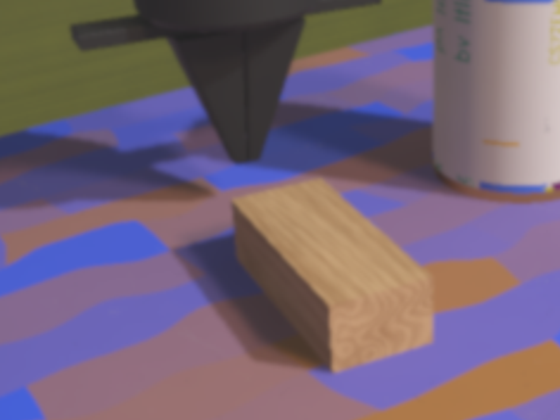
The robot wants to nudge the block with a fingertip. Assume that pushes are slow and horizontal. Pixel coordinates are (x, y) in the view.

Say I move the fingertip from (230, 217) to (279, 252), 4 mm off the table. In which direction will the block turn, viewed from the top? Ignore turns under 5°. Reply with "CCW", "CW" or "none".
none

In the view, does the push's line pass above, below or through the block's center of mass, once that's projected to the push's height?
Through it

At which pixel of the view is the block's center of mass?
(326, 267)

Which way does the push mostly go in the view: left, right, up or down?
right
